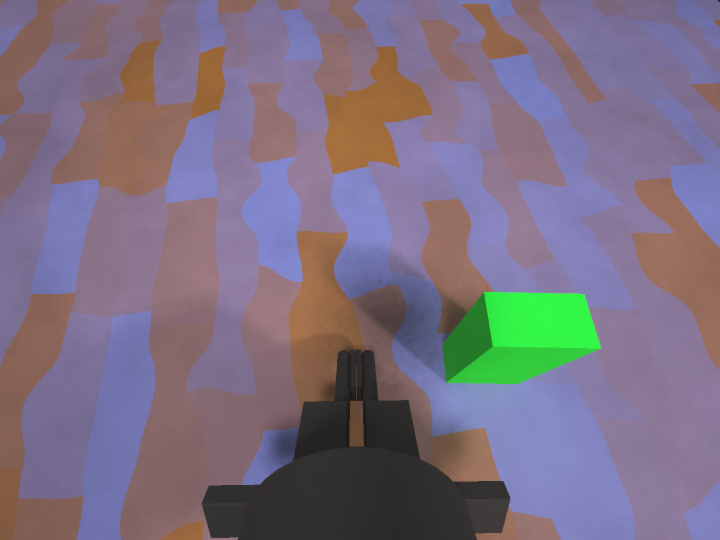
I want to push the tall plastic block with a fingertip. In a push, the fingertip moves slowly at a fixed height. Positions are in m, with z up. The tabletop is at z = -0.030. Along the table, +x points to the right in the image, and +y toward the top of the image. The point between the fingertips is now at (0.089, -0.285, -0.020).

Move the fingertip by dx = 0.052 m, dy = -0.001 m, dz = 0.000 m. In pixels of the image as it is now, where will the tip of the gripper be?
(462, 359)

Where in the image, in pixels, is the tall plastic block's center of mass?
(503, 345)

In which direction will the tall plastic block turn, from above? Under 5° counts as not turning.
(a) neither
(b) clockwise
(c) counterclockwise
a

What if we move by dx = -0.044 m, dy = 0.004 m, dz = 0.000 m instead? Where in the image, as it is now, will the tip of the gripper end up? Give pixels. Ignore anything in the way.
(266, 348)
